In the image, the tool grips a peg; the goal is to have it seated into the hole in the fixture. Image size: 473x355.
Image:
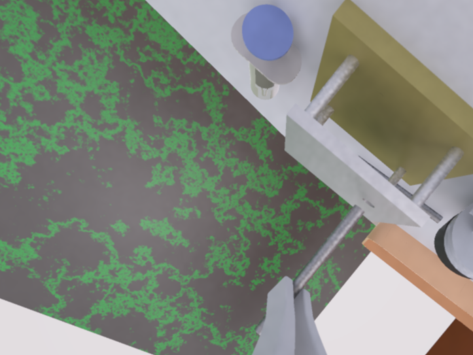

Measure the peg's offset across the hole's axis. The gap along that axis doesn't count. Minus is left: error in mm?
-1 mm
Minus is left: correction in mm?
1 mm
